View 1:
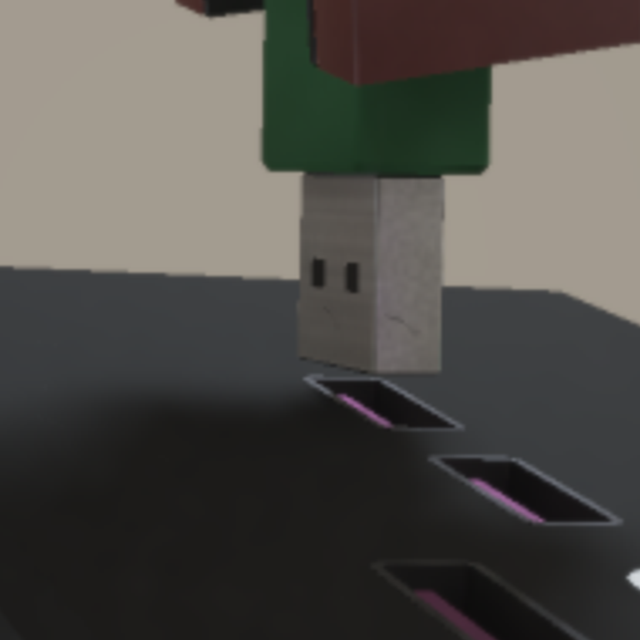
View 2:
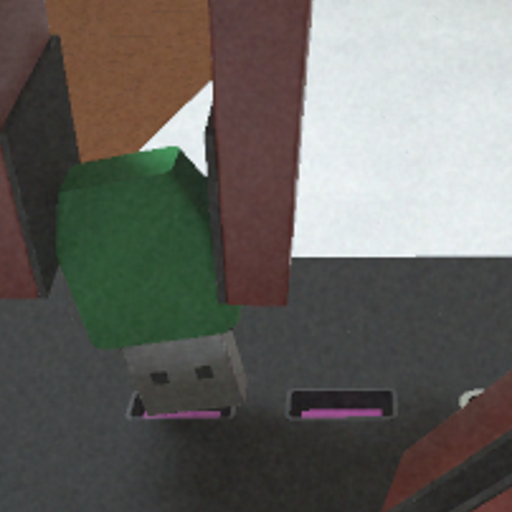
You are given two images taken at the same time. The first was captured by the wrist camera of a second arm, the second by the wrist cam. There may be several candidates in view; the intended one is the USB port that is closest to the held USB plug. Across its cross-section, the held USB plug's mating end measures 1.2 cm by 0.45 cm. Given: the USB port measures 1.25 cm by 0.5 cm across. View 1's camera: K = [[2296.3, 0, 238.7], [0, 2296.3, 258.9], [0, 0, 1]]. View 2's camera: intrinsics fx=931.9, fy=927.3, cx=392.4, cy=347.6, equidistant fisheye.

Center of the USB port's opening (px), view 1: [381, 402]
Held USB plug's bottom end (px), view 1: [366, 367]
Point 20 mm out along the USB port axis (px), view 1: [419, 90]
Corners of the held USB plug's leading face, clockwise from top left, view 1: [296, 359], [360, 358], [442, 375], [373, 376]
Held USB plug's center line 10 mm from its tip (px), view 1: [370, 205]
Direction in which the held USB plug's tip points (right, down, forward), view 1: [-0.02, 1.00, 0.04]
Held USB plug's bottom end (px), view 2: [197, 399]
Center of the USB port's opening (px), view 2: [181, 404]
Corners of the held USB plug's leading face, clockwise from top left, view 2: [153, 393], [248, 381], [244, 406], [147, 417]
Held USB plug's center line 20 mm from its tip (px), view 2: [149, 259]
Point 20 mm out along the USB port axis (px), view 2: [159, 264]
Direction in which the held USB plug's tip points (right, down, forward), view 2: [0.14, 0.78, 0.62]
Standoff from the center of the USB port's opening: 3 mm
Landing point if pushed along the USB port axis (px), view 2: [200, 418]
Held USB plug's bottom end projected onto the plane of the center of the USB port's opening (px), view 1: [361, 412]
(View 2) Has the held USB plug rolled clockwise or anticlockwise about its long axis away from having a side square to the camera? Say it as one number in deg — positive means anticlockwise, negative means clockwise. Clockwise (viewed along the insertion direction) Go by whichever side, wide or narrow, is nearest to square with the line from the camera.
-20
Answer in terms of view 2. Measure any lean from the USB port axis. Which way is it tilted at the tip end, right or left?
right
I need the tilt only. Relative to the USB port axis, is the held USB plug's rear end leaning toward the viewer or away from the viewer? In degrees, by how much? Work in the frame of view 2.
0°
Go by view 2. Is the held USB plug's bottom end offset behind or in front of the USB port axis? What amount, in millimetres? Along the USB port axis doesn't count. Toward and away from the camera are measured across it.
3 mm in front
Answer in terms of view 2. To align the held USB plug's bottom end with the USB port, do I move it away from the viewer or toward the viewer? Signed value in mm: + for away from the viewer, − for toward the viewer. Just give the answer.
3
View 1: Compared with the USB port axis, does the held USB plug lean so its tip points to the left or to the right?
Right
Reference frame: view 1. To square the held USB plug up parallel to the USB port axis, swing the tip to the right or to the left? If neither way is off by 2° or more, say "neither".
Left
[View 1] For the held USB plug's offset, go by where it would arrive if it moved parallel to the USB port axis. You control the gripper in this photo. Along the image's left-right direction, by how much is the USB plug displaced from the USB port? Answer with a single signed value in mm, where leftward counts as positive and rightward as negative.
+1 mm
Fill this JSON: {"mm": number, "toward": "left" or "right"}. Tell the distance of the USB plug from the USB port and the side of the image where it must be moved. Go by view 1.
{"mm": 1, "toward": "right"}
